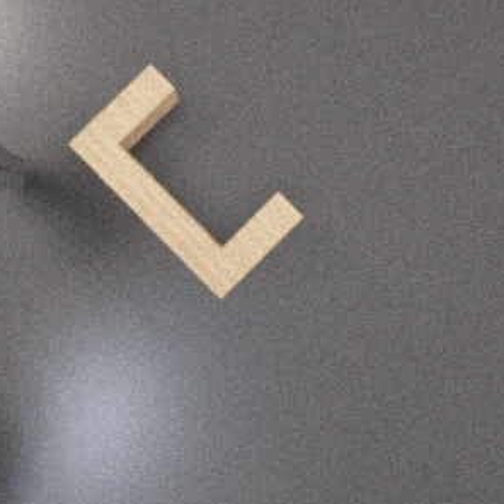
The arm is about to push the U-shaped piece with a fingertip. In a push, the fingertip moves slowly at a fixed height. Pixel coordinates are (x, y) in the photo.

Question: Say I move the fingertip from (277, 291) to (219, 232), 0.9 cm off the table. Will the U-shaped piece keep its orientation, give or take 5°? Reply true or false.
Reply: true
